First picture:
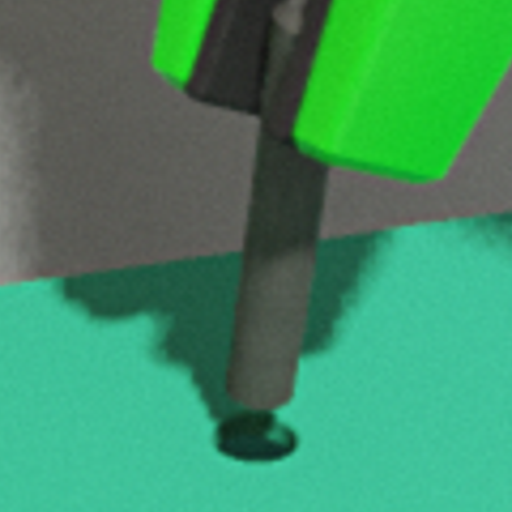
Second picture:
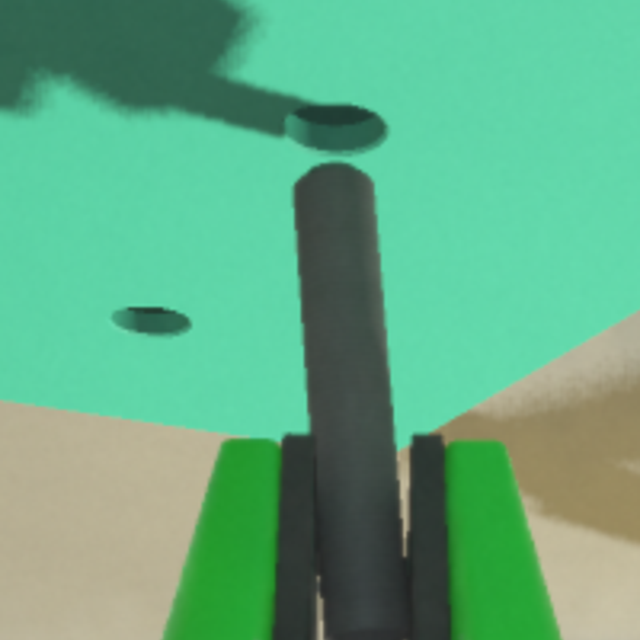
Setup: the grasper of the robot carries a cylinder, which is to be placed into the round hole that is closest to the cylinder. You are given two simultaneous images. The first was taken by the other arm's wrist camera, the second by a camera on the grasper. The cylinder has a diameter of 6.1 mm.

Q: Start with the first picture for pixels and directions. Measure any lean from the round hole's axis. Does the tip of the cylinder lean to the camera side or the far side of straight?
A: It leans to the far side, by 3°.

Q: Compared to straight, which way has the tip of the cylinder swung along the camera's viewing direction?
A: Away from the camera

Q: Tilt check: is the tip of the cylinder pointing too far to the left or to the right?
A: left

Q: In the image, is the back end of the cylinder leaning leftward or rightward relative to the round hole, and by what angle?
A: Rightward, 4°
